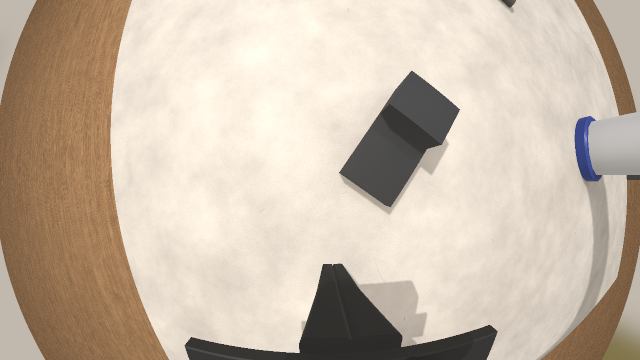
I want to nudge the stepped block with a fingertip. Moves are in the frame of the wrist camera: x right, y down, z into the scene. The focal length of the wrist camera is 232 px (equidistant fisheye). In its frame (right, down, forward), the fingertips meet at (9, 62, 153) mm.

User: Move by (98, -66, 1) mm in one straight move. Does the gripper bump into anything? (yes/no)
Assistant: no

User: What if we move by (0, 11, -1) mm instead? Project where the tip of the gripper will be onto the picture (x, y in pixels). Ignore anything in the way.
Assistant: (332, 284)
